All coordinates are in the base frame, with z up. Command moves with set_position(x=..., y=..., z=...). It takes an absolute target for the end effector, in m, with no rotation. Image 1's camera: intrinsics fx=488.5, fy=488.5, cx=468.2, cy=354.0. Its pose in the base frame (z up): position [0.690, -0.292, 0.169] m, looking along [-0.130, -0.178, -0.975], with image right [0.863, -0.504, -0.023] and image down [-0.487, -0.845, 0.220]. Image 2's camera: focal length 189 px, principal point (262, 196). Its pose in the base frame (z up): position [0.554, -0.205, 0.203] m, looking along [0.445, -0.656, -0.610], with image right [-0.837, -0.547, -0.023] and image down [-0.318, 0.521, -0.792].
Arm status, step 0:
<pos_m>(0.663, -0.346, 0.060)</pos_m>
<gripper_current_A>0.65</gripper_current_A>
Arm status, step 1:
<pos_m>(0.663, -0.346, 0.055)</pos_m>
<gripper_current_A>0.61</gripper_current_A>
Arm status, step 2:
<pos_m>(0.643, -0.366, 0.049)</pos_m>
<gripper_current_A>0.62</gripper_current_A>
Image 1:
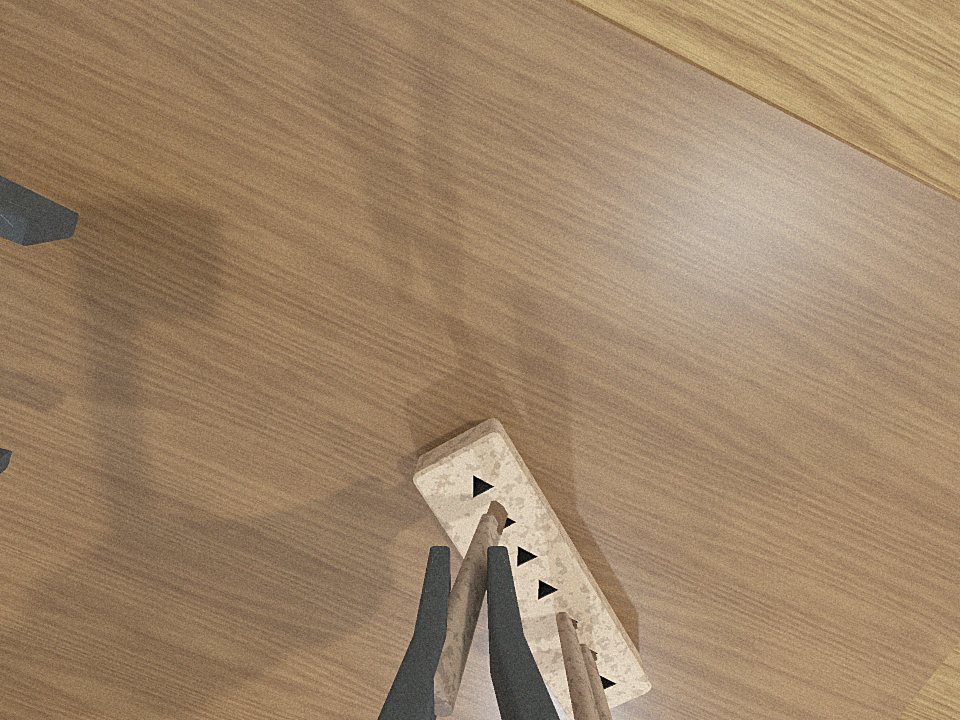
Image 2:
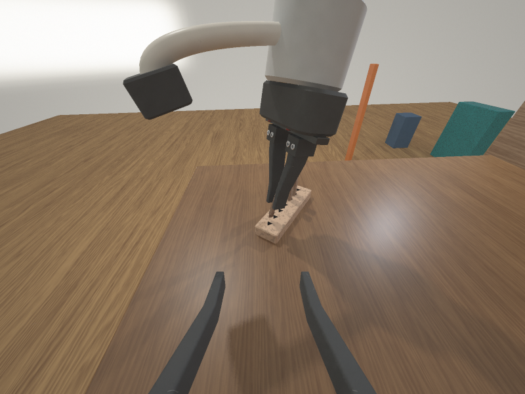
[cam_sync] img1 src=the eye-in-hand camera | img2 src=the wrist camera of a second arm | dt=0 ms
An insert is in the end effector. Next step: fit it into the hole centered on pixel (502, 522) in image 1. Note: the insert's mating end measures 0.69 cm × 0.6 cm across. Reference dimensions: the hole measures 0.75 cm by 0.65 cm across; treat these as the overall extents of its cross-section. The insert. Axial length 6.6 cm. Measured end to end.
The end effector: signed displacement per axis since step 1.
(-0.020, -0.020, -0.006)
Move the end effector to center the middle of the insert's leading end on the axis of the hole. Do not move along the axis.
set_position(x=0.640, y=-0.375, z=0.049)
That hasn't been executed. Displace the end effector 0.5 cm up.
set_position(x=0.643, y=-0.366, z=0.054)
